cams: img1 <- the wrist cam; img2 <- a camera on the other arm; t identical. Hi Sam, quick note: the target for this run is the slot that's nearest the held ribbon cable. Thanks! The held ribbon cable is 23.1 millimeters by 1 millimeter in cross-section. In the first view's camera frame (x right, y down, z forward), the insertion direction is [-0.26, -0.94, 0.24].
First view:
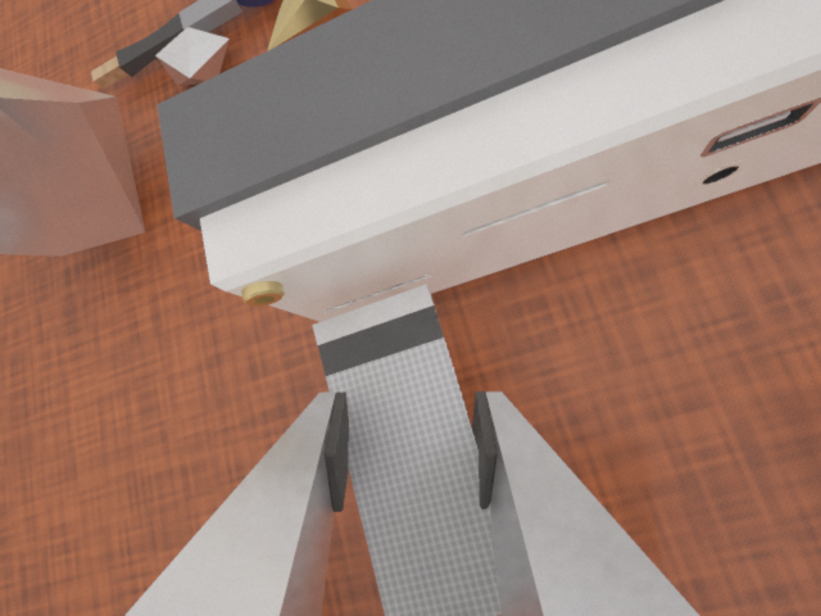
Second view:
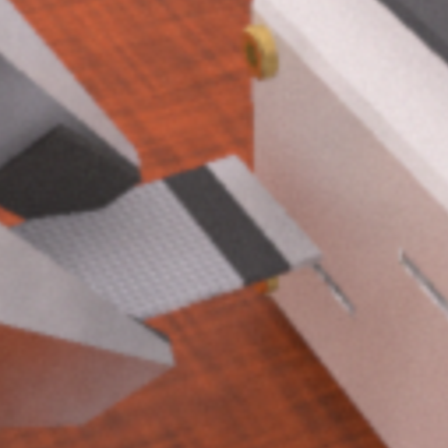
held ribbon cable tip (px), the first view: (368, 305)
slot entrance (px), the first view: (375, 294)
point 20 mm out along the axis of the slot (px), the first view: (399, 388)
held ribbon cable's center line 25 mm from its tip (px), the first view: (406, 441)
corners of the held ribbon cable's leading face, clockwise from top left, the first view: (312, 325), (426, 284), (427, 285), (314, 325)
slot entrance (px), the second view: (309, 258)
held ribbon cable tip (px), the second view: (277, 205)
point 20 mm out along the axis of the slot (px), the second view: (159, 302)
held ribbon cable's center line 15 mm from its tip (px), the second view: (161, 243)
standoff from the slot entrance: 4.9 mm
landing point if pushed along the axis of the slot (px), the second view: (314, 195)
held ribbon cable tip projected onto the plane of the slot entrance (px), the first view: (362, 280)
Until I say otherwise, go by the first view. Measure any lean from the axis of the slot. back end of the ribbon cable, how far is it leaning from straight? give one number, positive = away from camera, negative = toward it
+2°
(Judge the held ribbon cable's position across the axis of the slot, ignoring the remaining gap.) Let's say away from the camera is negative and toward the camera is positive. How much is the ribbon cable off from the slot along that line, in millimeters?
+10.3 mm
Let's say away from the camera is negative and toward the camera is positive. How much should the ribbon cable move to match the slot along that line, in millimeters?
-10.3 mm
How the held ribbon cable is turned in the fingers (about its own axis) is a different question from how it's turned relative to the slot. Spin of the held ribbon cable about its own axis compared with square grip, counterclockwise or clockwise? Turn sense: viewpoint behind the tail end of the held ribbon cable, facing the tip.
counterclockwise
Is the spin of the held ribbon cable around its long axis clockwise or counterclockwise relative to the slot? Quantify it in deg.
1 deg counterclockwise
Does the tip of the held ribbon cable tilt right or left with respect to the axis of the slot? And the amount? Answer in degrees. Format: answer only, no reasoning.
1 deg left
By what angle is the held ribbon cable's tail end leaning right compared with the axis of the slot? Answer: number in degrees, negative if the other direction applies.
1
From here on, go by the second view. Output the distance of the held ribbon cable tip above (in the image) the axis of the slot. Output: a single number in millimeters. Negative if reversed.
7.2
